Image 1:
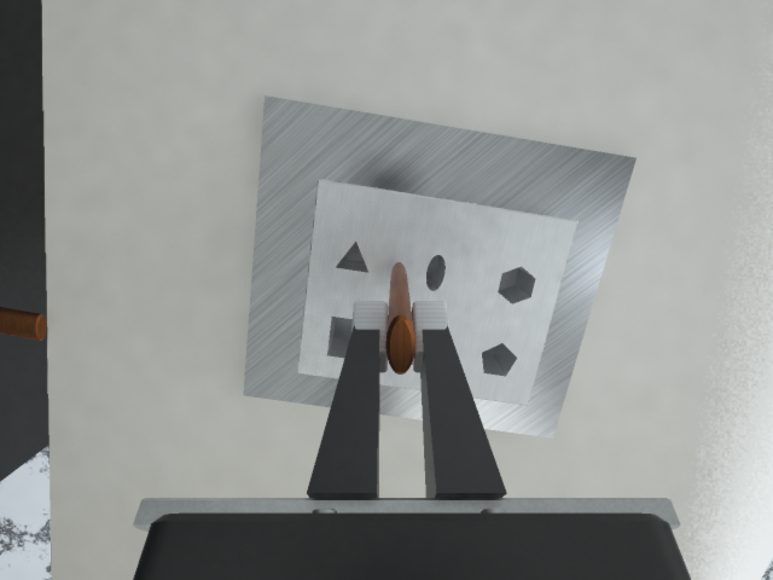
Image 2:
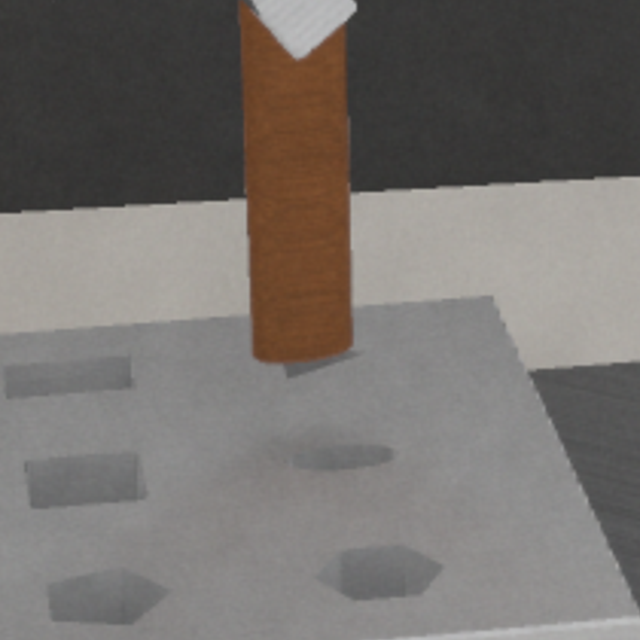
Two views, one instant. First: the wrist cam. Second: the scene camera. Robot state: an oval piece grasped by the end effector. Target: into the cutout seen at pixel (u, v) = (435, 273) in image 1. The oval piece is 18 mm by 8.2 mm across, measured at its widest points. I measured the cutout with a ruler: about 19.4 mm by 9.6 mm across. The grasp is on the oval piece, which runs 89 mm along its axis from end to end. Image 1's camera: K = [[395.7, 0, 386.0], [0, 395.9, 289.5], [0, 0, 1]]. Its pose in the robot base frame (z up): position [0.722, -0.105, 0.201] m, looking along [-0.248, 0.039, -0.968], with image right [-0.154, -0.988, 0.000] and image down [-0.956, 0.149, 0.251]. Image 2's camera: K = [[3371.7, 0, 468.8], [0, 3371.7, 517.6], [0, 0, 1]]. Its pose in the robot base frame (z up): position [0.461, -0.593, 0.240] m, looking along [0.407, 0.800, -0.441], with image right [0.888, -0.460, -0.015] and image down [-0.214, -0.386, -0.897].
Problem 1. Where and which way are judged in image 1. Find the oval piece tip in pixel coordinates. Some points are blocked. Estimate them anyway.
(398, 279)

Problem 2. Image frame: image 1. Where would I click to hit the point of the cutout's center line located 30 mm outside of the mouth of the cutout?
(443, 287)

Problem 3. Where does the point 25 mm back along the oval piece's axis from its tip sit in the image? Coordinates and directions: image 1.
(399, 291)

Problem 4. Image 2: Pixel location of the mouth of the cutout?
(342, 457)

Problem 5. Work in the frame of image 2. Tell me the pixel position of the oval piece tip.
(303, 355)

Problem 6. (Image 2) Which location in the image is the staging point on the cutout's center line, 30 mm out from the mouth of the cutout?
(336, 293)

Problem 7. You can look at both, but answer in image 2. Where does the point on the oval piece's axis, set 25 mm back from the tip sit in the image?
(298, 218)

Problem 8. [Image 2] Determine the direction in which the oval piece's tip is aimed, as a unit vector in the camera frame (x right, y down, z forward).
[0.01, 0.91, 0.42]

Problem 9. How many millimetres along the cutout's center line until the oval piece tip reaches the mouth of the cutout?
10.9 mm

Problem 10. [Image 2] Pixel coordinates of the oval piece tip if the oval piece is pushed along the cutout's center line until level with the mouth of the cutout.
(305, 413)

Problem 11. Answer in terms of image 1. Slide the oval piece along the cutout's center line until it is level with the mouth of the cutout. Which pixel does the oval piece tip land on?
(398, 274)

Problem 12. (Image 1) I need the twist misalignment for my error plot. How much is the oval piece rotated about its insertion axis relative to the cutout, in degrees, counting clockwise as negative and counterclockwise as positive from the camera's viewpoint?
9°

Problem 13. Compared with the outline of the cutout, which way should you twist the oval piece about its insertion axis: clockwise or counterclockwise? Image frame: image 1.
Twist it clockwise.

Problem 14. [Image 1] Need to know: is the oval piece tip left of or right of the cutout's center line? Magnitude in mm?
19.5 mm left

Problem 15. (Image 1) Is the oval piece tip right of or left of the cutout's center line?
Left

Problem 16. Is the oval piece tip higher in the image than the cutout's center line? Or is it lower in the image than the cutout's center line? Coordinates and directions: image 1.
Lower

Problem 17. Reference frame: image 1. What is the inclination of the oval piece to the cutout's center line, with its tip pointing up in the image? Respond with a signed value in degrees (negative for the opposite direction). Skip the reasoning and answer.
-1

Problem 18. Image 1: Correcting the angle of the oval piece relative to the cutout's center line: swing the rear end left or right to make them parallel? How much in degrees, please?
1° right
